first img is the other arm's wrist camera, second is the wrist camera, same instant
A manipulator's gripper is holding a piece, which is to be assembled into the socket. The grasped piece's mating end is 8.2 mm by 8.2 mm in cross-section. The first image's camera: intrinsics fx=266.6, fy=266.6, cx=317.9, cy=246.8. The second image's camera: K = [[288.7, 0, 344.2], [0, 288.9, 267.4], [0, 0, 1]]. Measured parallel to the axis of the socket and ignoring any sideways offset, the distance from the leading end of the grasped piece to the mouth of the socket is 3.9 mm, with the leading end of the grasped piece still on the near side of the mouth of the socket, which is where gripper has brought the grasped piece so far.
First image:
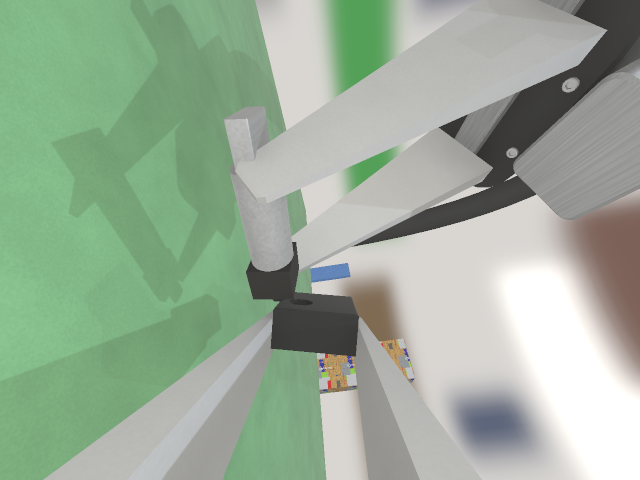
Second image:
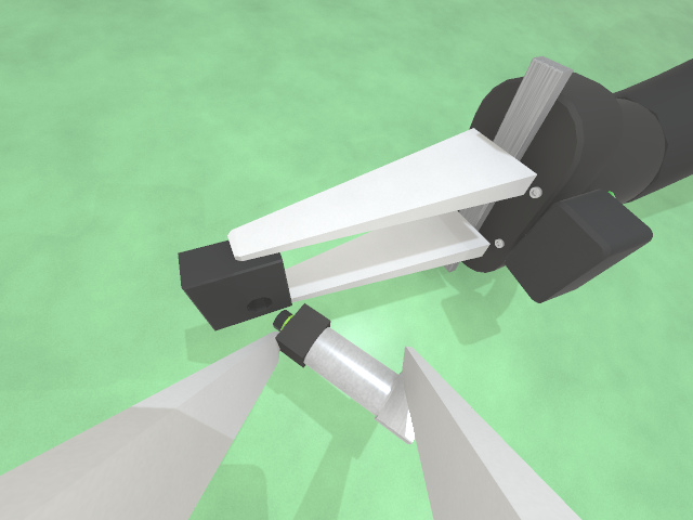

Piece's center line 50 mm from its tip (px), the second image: x=380, y=389
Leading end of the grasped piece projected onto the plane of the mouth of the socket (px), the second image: x=276, y=310
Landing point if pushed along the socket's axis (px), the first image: x=279, y=303
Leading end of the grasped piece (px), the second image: x=279, y=318
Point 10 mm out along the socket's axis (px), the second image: x=265, y=326

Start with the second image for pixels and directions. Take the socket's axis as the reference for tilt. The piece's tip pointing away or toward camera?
toward

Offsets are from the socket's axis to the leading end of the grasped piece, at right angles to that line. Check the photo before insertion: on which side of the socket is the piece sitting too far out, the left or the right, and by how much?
The right, 5.9 mm

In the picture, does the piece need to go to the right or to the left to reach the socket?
It needs to go to the left.

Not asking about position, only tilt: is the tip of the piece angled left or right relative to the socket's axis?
Left

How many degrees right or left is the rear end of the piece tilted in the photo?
34.1° right.
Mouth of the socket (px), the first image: x=301, y=302
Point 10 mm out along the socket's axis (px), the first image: x=302, y=279
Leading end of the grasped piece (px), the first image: x=279, y=294
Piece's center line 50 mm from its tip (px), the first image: x=258, y=176
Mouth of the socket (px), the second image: x=259, y=305
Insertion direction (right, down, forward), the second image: [-0.38, -0.75, 0.53]

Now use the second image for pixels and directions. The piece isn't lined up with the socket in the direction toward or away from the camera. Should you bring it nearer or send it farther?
Nearer

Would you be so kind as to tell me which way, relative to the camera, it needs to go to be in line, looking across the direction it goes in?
Toward the camera
